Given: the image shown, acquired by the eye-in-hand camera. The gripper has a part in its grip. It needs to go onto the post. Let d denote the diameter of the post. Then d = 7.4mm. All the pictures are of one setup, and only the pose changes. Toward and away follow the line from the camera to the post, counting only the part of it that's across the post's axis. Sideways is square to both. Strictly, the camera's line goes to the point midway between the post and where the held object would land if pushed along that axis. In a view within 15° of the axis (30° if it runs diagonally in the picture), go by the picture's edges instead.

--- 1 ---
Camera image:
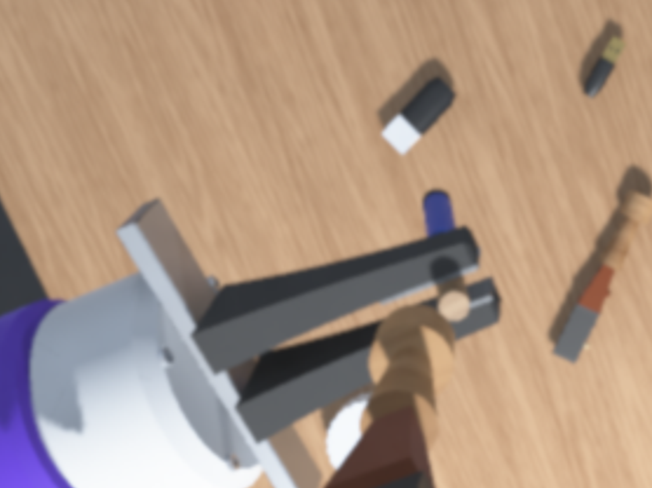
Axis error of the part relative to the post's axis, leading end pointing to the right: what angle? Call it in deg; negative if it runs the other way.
5
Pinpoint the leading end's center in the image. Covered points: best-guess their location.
x=415, y=341
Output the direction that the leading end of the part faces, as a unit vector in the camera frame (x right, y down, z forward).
[0.08, -0.37, 0.93]
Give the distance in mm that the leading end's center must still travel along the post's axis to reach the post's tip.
31.0 mm

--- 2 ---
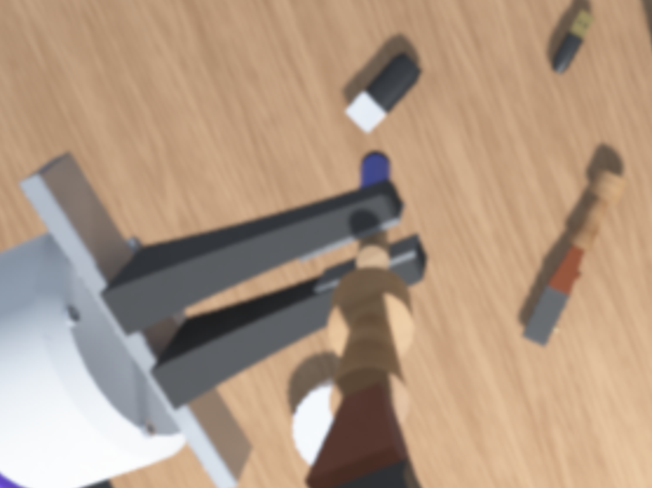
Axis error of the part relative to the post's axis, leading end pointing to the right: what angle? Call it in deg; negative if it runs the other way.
0
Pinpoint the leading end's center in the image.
x=371, y=303
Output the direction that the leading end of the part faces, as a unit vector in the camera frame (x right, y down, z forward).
[-0.02, -0.46, 0.89]
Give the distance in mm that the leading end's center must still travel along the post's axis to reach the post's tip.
24.8 mm

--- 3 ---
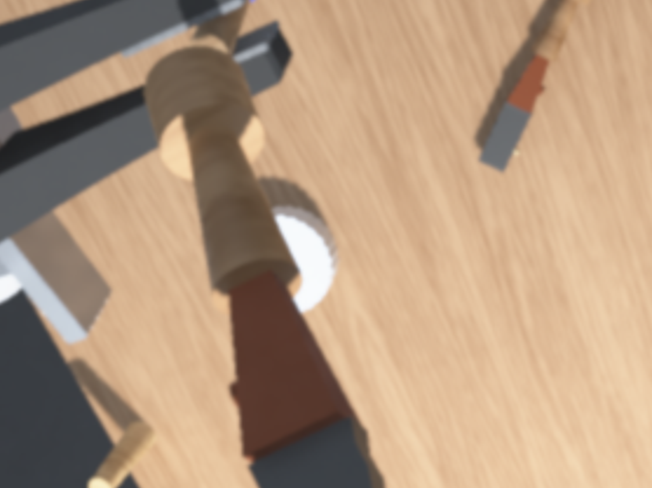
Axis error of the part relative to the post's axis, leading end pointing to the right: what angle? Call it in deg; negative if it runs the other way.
-26
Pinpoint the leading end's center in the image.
x=194, y=85
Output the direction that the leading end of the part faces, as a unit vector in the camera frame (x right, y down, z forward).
[-0.32, -0.83, 0.46]
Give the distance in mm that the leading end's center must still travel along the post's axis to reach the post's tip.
14.7 mm

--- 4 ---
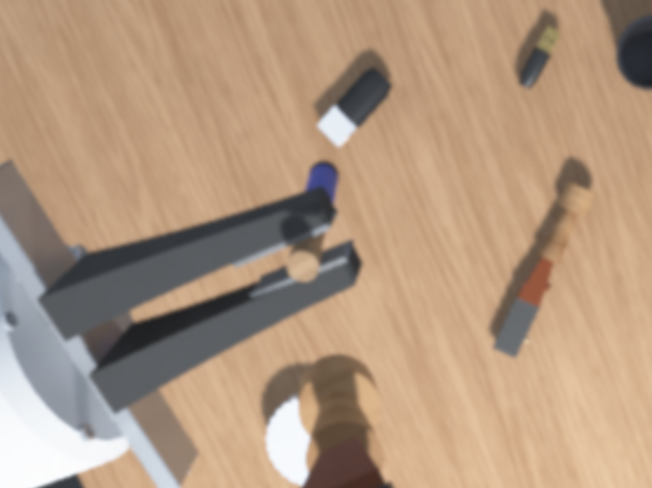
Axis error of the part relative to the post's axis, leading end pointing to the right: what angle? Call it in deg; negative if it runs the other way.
-2
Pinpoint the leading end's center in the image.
x=337, y=391
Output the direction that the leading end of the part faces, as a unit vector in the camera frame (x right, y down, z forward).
[-0.10, -0.25, 0.96]
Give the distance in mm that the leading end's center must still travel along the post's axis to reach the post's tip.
30.4 mm

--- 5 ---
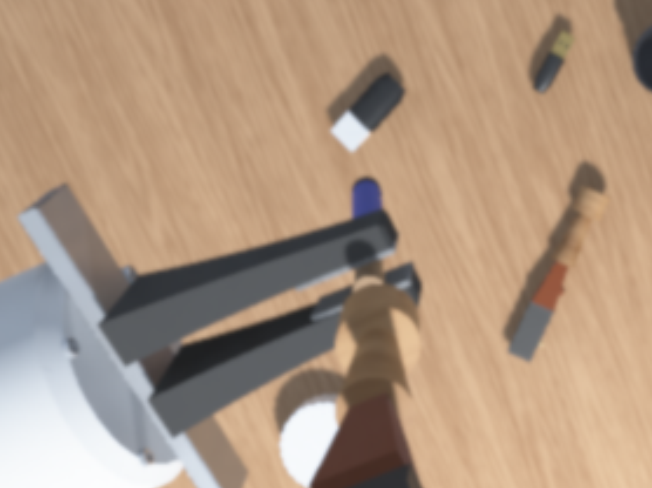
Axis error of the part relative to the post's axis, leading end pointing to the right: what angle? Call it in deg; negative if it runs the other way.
2
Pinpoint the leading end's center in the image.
x=379, y=320
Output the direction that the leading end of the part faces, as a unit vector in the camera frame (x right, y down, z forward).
[0.00, -0.42, 0.91]
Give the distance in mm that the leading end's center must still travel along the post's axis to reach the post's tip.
25.2 mm

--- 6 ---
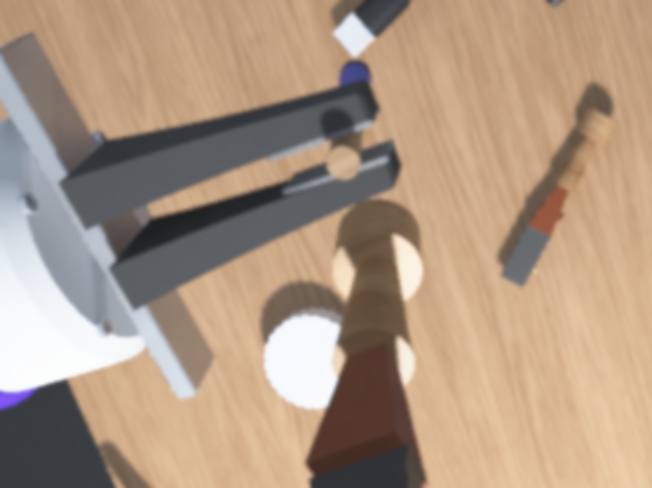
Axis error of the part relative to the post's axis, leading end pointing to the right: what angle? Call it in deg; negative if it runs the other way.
0
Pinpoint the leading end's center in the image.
x=379, y=236
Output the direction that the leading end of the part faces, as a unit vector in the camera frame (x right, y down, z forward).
[0.00, -0.60, 0.80]
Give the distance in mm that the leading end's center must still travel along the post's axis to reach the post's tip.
29.6 mm

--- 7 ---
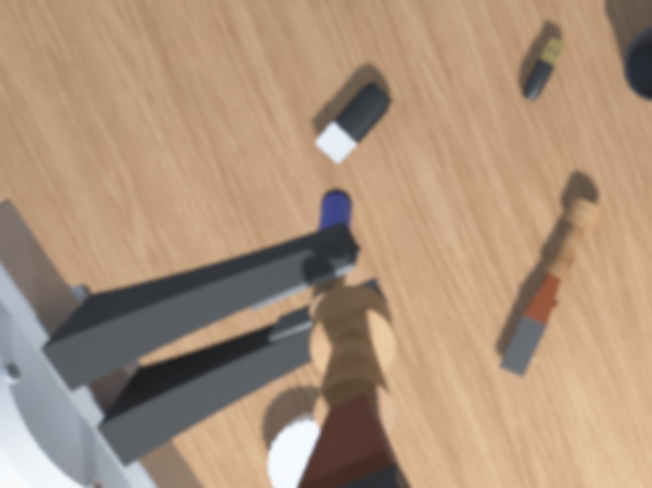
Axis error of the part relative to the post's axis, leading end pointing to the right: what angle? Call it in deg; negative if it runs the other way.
-1
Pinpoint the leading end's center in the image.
x=352, y=321
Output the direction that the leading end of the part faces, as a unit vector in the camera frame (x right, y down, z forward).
[-0.06, -0.42, 0.91]
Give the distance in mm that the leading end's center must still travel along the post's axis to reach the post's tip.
10.5 mm
